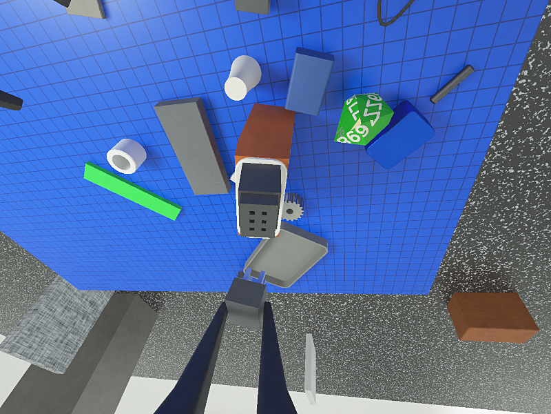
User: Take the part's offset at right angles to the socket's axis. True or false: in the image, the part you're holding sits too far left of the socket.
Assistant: False
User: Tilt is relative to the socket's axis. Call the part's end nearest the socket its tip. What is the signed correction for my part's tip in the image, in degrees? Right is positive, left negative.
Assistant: -15°
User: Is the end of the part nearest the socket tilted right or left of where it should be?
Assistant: right
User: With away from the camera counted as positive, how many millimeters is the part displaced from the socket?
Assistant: 2.1 mm
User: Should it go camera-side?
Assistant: Yes.
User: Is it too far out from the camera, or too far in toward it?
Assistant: Too far out from the camera, 2.1 mm.
